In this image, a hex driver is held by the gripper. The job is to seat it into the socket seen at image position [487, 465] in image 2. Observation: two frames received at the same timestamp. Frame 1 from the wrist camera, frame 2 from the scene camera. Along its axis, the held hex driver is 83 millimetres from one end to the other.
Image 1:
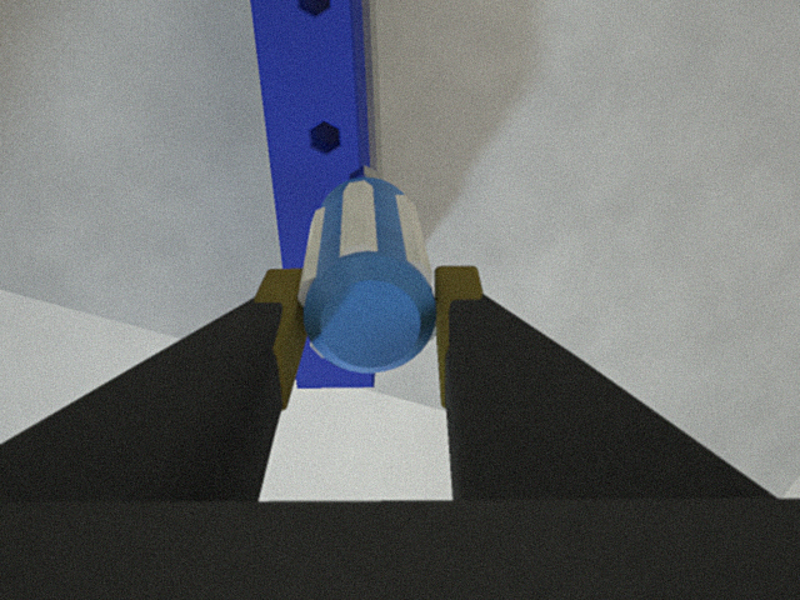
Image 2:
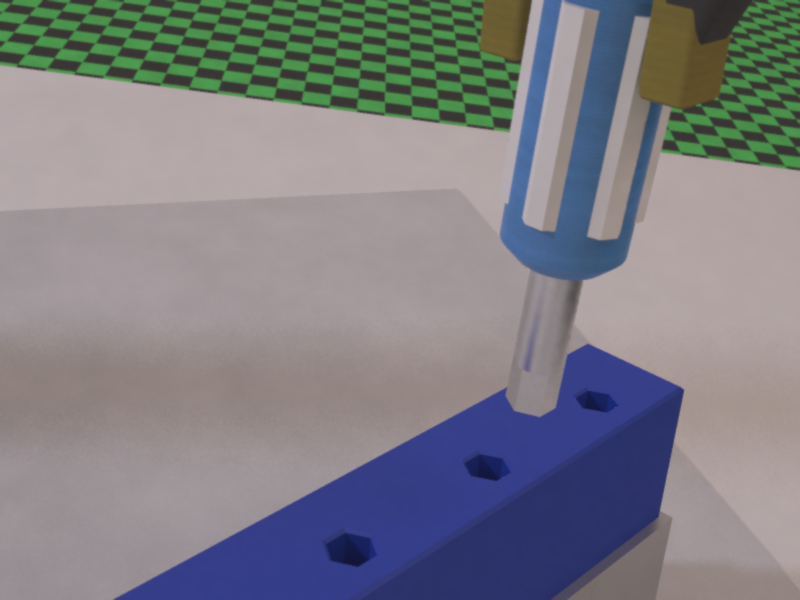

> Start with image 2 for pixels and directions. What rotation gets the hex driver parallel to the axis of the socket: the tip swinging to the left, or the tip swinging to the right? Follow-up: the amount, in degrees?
right, 4 degrees
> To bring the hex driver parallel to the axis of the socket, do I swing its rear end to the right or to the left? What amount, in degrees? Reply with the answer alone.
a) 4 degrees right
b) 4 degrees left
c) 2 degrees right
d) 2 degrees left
b
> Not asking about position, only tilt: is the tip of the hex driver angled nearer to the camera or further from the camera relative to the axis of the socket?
further
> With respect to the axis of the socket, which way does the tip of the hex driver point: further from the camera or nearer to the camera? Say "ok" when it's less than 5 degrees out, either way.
ok
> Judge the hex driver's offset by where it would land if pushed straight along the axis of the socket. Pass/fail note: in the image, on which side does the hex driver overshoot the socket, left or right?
Right
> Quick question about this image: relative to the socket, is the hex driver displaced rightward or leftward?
It's displaced rightward.
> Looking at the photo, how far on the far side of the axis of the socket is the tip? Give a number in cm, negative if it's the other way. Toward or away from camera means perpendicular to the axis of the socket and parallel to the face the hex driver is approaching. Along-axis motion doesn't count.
-1.3
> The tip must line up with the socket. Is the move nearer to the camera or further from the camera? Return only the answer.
further
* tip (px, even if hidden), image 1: (364, 181)
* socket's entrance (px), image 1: (325, 138)
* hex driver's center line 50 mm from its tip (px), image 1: (367, 249)
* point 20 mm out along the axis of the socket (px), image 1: (316, 154)
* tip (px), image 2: (529, 404)
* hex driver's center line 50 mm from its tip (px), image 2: (579, 163)
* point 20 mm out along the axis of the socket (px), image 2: (496, 385)
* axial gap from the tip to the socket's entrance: 2.5 cm
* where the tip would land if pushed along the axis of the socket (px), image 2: (516, 508)
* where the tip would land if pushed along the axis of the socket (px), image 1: (369, 158)
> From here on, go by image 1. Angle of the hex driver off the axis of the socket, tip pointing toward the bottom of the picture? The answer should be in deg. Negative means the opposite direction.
0
